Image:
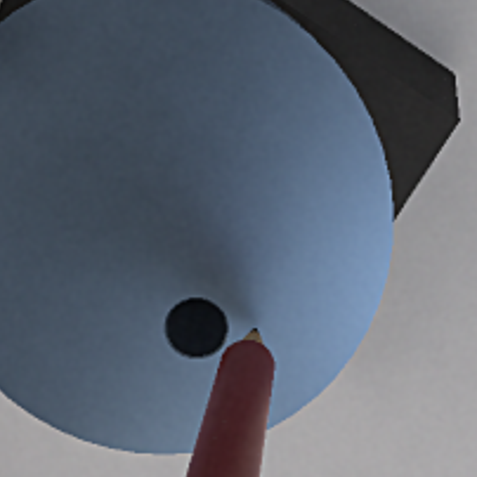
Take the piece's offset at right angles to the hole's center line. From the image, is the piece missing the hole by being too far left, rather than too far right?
No

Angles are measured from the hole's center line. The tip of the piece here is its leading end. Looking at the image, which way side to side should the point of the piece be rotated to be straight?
Left

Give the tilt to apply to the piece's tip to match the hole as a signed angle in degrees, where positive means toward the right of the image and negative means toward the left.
-6°

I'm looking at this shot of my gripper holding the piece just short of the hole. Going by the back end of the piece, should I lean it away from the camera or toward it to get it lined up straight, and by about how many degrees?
Away from the camera, 4°

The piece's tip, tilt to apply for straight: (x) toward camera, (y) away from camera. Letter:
x

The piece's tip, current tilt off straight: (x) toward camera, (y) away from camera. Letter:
y
